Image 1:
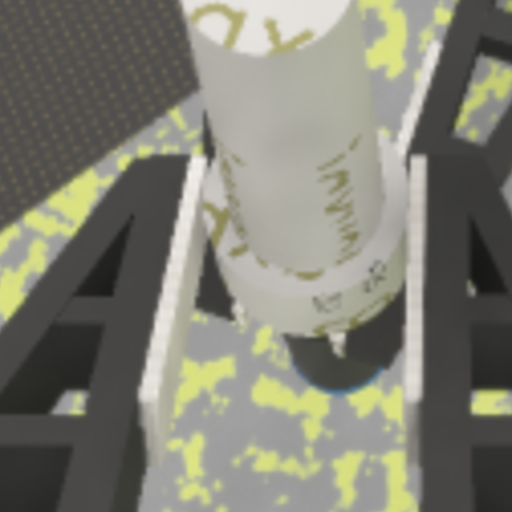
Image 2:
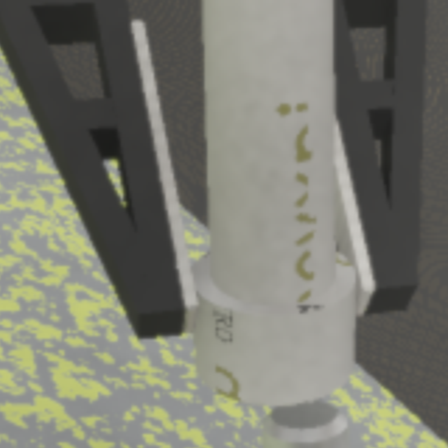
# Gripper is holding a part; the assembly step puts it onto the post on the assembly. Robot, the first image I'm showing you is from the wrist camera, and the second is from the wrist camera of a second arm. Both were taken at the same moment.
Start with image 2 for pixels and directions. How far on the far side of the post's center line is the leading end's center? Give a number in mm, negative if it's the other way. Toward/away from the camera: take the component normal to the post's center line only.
4.4
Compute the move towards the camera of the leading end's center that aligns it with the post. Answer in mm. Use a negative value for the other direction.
4.4
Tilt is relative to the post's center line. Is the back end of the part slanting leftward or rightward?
It slants rightward.
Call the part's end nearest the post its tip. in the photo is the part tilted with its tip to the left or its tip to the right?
left
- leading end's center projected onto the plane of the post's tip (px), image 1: (317, 253)
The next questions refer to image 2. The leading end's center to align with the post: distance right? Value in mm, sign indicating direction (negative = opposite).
2.6
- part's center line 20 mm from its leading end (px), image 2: (271, 173)
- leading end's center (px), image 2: (275, 365)
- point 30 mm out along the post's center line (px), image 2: (289, 100)
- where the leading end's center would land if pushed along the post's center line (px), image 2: (276, 396)
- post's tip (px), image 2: (304, 414)
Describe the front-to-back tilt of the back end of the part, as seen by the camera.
Leaning toward the camera
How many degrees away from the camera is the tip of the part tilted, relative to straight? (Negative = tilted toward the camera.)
7°
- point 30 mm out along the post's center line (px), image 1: (269, 88)
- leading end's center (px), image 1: (315, 244)
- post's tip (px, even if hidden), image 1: (298, 196)
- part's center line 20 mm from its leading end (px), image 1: (297, 145)
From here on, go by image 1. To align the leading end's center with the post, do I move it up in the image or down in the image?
up
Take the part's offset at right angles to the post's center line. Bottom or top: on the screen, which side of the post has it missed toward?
bottom
